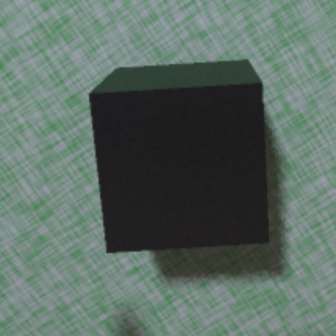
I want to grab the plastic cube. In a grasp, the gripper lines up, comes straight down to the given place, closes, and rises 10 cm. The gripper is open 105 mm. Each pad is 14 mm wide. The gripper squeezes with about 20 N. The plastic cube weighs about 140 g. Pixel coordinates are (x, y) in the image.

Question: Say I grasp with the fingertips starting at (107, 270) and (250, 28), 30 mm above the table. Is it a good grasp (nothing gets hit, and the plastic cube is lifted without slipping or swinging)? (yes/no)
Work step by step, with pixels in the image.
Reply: Way in: clear.
The fingers overlap it by 24 mm from their tips.
Width at the pads: 72 mm
Once gripped, the pads press on it about 10° from head-on.
Weight: about 140 g
Center of mass: (184, 146), 2 mm horizontally from the middle of where it's gripped
The pads can hold that.
Answer: yes
